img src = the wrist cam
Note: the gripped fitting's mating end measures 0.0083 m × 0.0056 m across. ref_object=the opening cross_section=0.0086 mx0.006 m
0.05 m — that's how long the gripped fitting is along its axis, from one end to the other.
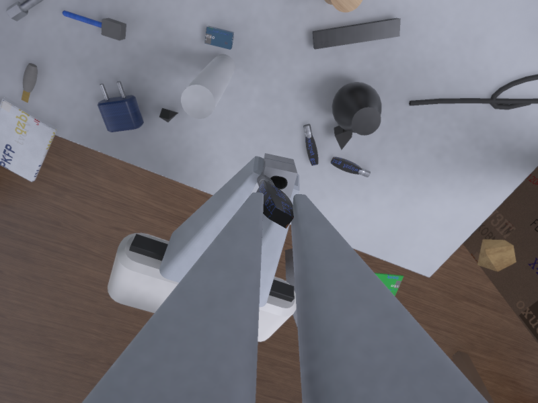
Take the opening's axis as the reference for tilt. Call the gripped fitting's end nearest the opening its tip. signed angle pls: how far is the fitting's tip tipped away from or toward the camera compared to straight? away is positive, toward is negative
+5°
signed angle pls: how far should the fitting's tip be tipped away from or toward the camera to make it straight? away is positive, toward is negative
-5°
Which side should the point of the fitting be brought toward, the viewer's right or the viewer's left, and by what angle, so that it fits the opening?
The viewer's right, 7°
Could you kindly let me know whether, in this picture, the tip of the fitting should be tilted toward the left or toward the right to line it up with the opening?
The tip should be tilted toward the right.
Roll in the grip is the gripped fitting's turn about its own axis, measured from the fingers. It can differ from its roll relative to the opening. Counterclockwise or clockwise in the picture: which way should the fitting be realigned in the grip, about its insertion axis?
counterclockwise
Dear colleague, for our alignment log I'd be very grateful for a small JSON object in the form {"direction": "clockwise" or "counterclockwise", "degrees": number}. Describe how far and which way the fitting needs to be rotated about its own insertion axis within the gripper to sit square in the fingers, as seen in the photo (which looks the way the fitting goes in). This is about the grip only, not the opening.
{"direction": "counterclockwise", "degrees": 31}
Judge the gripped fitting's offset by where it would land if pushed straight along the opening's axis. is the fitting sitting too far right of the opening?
no
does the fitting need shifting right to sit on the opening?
yes
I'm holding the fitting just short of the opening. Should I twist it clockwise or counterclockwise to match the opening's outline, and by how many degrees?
Counterclockwise, 21 degrees.
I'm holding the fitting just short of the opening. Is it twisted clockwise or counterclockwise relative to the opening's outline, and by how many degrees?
Clockwise, 21 degrees.
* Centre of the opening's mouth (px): (278,182)
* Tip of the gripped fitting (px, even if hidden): (264,181)
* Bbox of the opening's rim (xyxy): [269, 176, 286, 188]
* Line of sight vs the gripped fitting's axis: 17°
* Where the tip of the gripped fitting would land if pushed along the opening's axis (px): (264,180)
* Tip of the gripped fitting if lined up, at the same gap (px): (278,183)
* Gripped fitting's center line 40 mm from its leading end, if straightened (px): (265,218)
